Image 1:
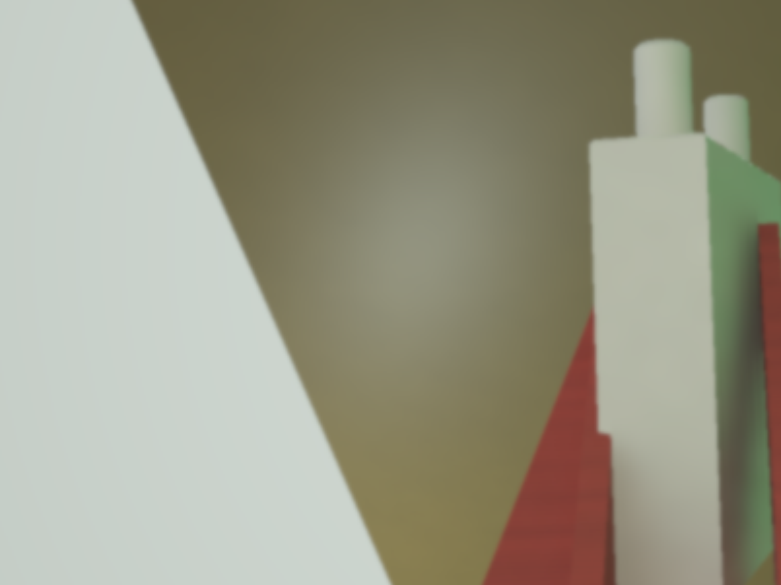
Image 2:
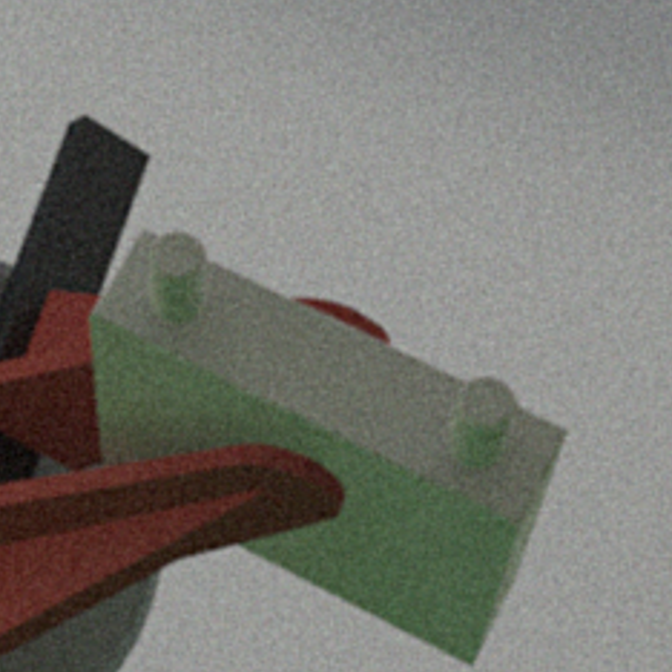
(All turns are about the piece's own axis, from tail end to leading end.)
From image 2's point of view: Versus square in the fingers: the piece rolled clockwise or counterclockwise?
clockwise
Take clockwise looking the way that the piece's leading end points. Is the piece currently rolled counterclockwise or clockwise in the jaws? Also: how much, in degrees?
counterclockwise, 10.7°
